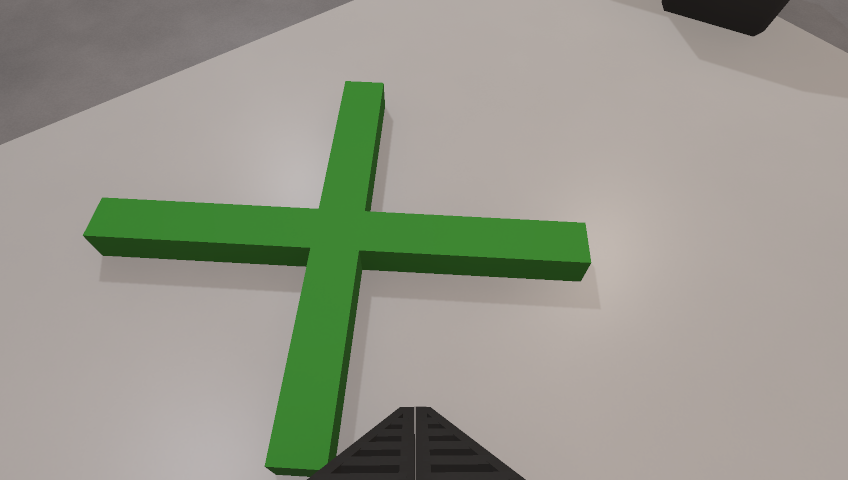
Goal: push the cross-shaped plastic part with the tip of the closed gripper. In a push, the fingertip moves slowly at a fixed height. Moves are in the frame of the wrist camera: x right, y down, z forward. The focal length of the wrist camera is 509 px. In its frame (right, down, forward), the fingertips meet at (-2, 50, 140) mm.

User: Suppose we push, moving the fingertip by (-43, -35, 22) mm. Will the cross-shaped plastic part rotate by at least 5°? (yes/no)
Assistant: yes

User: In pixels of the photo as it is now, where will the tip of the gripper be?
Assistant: (281, 288)

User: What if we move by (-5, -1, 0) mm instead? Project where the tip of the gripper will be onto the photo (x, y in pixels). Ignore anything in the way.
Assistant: (396, 421)
